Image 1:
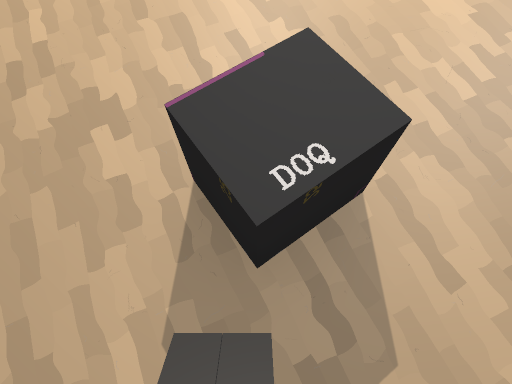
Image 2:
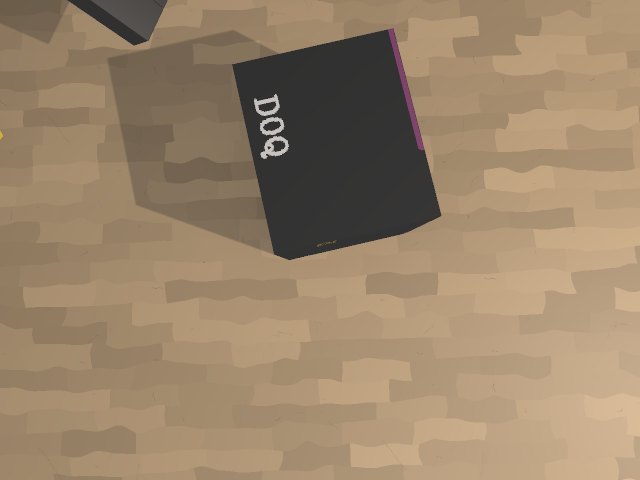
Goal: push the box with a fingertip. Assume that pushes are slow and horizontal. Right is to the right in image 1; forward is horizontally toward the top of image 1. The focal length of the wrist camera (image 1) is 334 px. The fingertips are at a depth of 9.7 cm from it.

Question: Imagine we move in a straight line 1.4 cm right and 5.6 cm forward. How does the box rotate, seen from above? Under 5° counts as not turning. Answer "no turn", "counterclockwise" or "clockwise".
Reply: no turn
